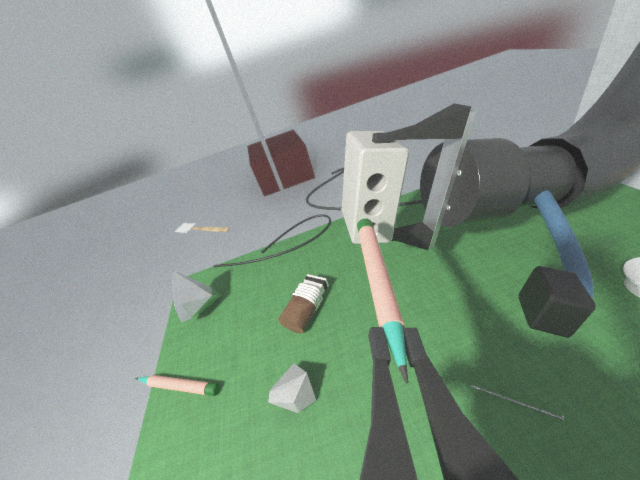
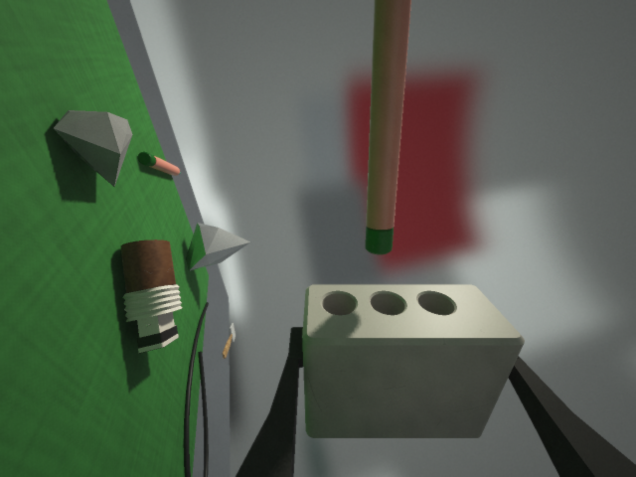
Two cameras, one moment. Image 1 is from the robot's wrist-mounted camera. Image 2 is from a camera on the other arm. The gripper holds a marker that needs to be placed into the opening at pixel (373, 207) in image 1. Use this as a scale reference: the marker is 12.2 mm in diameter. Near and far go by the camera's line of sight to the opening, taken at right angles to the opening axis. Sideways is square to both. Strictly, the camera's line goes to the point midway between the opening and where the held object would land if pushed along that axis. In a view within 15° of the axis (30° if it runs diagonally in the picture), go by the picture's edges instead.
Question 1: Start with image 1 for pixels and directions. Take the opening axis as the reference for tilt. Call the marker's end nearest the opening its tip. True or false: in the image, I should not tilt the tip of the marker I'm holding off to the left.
False
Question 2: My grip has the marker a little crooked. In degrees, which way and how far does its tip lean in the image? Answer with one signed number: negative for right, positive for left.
-5°
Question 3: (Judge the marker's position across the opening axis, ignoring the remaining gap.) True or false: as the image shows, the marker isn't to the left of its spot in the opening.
False
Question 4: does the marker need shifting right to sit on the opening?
yes
